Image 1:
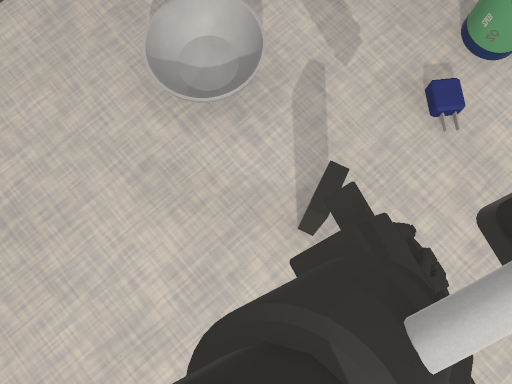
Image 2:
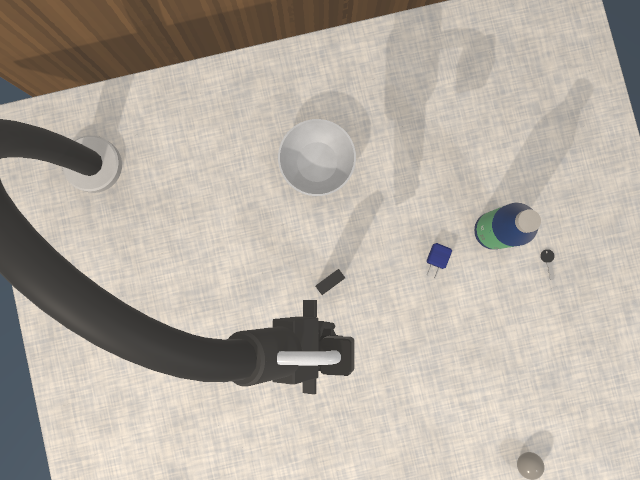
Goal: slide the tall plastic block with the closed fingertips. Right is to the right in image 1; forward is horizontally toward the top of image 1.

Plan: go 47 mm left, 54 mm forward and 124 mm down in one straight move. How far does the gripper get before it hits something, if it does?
About 97 mm
